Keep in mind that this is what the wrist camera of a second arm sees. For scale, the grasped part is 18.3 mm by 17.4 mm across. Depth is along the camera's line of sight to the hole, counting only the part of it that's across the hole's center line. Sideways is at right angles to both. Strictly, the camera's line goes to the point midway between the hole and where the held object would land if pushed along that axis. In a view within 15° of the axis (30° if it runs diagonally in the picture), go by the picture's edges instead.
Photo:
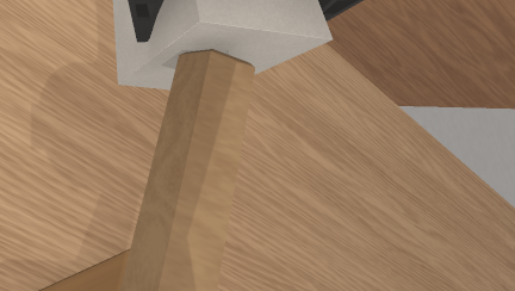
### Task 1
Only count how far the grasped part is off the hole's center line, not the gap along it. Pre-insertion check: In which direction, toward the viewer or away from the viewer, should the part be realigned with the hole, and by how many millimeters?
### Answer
Away from the viewer, 6.7 mm
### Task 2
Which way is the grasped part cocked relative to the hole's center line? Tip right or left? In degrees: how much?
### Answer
Right, 20.4°
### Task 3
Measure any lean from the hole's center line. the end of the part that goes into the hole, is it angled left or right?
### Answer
right
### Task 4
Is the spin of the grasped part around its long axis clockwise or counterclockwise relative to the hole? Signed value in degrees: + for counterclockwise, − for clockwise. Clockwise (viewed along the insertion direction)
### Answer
-12.0
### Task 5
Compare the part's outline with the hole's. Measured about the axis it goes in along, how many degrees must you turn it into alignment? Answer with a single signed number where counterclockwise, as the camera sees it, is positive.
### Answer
+12.0 degrees
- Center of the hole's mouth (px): (197, 61)
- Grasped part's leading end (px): (217, 60)
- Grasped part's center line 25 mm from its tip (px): (197, 156)
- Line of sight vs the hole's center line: 70.0°
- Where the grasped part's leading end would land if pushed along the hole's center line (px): (215, 50)
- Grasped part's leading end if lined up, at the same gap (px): (198, 71)
